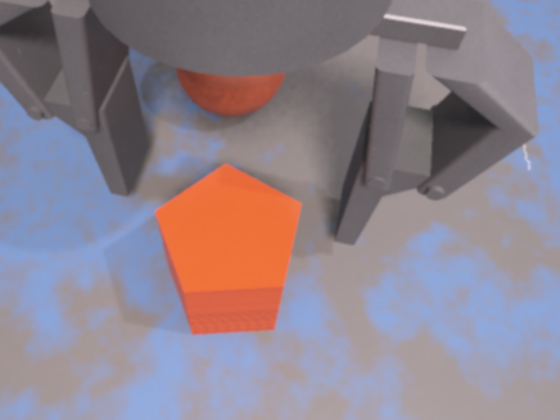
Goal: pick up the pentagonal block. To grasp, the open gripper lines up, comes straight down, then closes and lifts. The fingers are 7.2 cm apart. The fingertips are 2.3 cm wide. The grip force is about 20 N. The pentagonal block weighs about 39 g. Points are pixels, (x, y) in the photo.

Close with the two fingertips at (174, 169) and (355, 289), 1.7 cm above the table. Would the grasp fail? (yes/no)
no
